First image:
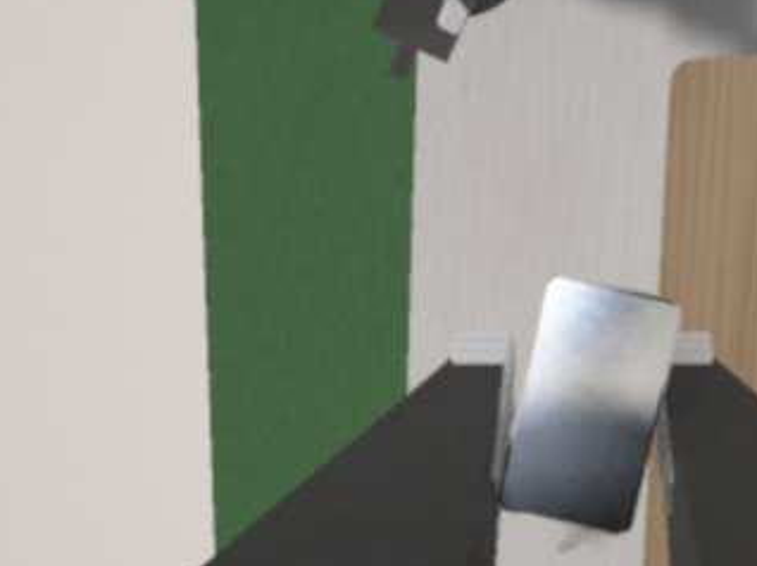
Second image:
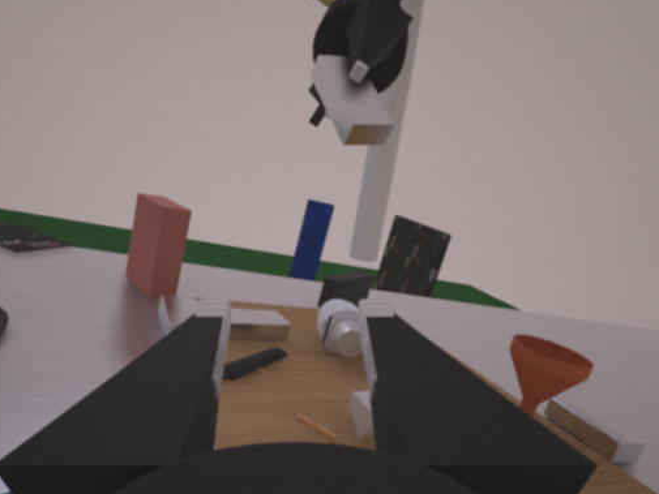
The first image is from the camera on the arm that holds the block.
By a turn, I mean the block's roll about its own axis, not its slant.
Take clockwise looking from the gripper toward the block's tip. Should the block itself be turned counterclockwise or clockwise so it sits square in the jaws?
Counterclockwise

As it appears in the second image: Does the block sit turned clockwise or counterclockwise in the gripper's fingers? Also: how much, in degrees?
Counterclockwise, 13 degrees

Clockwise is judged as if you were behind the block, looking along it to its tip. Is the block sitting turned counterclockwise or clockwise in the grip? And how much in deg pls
Clockwise, 13 degrees

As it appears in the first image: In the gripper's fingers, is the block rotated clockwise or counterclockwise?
Clockwise

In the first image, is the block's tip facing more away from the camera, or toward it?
Away
